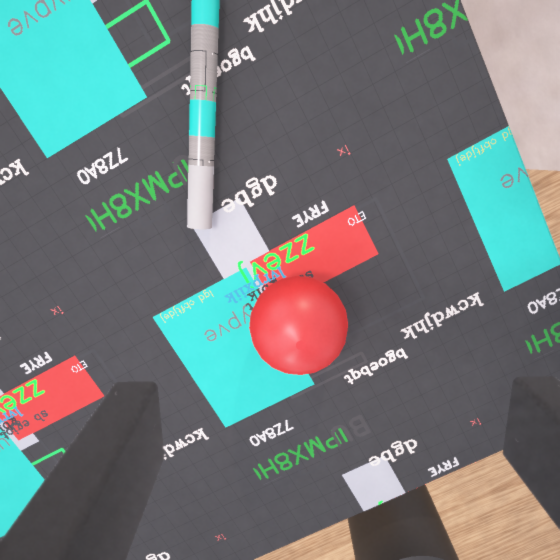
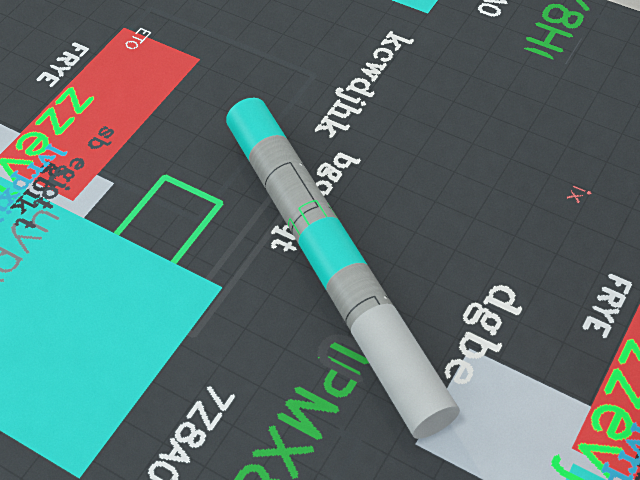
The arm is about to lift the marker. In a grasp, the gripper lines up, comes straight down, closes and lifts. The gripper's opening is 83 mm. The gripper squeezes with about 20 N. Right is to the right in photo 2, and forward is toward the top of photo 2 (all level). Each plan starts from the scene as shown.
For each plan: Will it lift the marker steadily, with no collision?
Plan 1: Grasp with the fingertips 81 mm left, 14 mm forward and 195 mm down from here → No.
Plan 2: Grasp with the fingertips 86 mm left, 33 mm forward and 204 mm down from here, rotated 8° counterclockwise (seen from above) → Yes.
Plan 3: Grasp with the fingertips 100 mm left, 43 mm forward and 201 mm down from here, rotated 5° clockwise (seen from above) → Yes.
